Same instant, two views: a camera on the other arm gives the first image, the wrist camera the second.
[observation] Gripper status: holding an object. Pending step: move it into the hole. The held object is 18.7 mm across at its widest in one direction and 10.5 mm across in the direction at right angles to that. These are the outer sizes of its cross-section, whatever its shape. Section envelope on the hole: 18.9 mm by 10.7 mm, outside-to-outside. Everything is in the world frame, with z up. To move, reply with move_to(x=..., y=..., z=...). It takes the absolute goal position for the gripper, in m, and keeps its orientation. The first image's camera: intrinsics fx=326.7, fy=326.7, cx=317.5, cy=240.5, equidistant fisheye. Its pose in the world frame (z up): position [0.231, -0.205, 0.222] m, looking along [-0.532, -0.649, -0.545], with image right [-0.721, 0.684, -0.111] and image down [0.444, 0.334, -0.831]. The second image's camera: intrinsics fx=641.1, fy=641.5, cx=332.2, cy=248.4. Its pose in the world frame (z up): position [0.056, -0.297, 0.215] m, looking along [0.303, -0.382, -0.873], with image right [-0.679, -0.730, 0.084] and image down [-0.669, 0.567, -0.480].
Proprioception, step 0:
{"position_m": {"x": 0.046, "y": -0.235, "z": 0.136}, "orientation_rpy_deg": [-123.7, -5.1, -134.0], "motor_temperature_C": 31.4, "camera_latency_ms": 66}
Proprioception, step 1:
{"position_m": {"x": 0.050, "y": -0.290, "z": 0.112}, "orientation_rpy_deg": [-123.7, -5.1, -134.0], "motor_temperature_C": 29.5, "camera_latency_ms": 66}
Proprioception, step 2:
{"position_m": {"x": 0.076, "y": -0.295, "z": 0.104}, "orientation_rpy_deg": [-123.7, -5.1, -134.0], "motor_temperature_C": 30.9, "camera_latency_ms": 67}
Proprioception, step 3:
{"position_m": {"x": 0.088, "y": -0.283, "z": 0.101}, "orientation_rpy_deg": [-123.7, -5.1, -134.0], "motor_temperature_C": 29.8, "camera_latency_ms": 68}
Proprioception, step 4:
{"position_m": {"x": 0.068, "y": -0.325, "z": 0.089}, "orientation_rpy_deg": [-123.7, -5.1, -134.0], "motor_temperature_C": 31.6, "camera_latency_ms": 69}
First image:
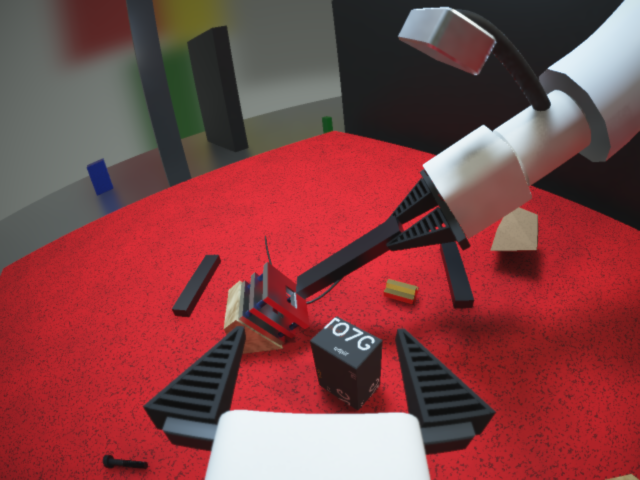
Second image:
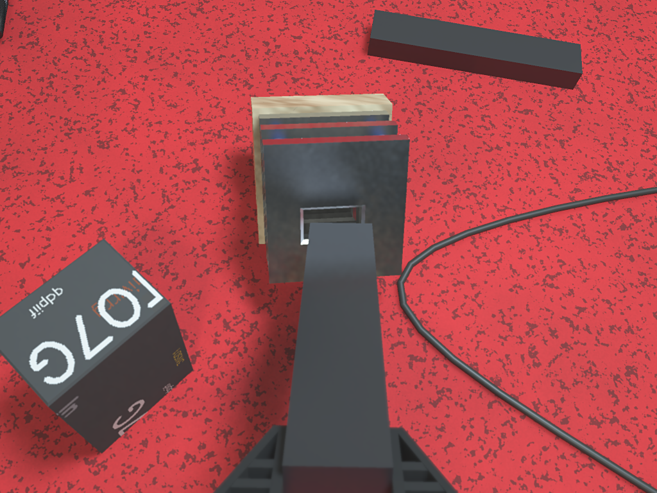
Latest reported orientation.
[-123.7, -5.1, -134.0]
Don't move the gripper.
move_to(x=0.068, y=-0.325, z=0.089)
